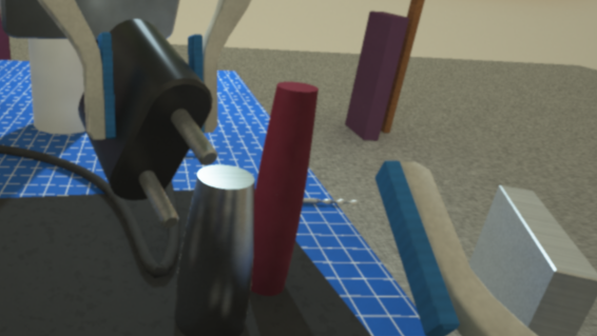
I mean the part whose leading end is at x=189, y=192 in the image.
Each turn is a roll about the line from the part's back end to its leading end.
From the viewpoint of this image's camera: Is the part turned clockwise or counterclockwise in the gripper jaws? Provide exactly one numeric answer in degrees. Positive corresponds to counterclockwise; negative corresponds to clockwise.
-18
